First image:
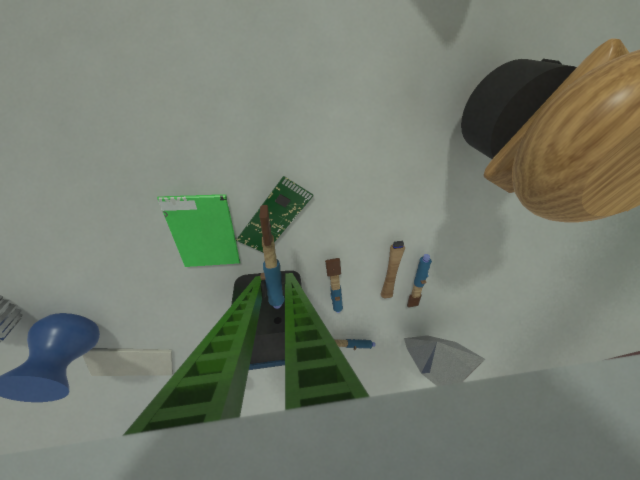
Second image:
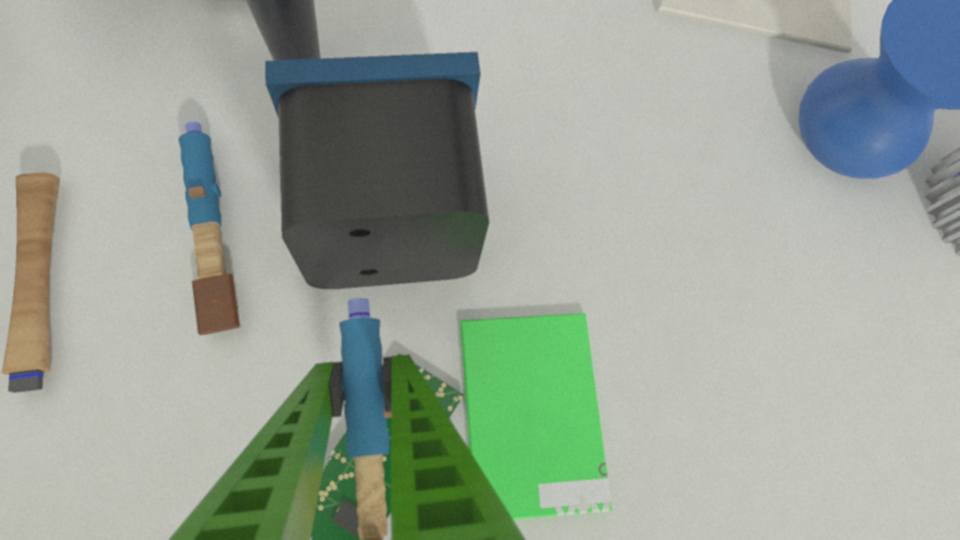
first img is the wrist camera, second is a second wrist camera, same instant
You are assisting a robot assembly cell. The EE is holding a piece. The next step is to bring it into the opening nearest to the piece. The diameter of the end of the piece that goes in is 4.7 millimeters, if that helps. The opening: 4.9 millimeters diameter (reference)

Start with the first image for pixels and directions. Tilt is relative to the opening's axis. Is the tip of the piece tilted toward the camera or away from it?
toward
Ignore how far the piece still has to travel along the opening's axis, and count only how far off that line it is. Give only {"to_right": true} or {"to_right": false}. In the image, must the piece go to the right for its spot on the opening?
{"to_right": false}
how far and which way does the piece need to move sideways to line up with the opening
1.2 mm left
